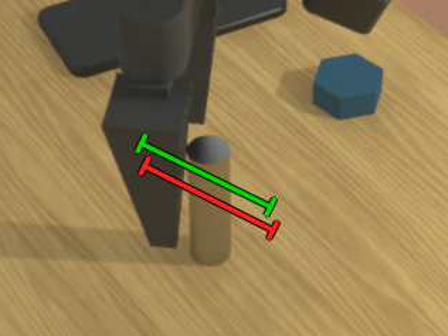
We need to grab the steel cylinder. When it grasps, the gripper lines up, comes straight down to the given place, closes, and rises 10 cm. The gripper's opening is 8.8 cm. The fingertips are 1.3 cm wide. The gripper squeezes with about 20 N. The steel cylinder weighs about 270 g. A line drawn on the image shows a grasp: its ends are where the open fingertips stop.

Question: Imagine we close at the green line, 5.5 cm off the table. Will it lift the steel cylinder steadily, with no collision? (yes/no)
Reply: yes
